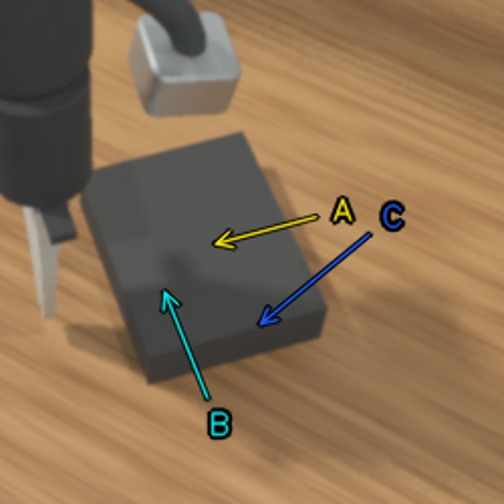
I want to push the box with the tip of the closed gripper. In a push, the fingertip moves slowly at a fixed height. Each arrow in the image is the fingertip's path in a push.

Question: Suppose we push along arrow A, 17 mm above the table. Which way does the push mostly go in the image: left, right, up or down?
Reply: left

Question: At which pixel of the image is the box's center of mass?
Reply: (197, 253)

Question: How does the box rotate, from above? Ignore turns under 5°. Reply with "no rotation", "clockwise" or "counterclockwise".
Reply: no rotation
